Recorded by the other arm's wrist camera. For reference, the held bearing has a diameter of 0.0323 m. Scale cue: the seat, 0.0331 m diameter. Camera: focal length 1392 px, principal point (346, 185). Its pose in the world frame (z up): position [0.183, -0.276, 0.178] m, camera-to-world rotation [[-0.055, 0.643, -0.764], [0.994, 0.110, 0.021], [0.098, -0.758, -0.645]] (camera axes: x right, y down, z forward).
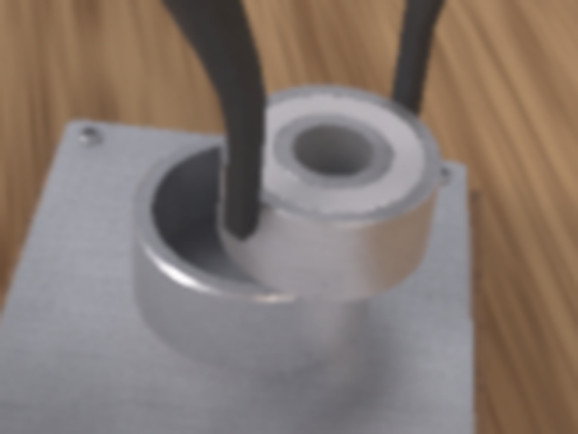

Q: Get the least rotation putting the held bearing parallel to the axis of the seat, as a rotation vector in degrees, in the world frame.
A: [0, 0, 0]

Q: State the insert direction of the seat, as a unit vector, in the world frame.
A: [0.00, 0.00, -1.00]

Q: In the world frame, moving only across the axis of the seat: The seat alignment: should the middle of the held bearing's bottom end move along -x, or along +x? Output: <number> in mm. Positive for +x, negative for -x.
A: -2.3

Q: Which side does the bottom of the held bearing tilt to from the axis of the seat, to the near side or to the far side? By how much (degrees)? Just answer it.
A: 0 degrees

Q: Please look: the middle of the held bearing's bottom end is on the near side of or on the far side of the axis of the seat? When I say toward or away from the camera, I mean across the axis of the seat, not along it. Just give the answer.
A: near side

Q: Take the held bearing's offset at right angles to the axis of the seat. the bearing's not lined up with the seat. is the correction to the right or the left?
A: to the left

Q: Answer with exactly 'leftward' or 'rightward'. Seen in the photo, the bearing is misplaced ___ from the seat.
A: rightward

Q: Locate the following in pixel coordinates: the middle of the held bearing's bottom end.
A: (324, 225)

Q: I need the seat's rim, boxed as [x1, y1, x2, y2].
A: [150, 142, 364, 284]

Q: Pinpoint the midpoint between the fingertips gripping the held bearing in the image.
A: (326, 175)

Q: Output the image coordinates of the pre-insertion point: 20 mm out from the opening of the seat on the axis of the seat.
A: (266, 106)

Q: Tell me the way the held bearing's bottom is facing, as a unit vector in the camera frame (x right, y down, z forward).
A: [-0.10, 0.76, 0.65]

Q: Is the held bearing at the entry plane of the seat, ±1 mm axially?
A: yes

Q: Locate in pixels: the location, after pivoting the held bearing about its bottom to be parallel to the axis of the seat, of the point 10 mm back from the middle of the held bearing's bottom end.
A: (330, 176)

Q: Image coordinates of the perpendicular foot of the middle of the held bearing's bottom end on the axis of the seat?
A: (258, 208)

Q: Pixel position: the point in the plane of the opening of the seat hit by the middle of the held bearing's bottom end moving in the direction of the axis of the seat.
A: (324, 226)

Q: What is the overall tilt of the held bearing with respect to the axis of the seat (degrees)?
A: 0 degrees
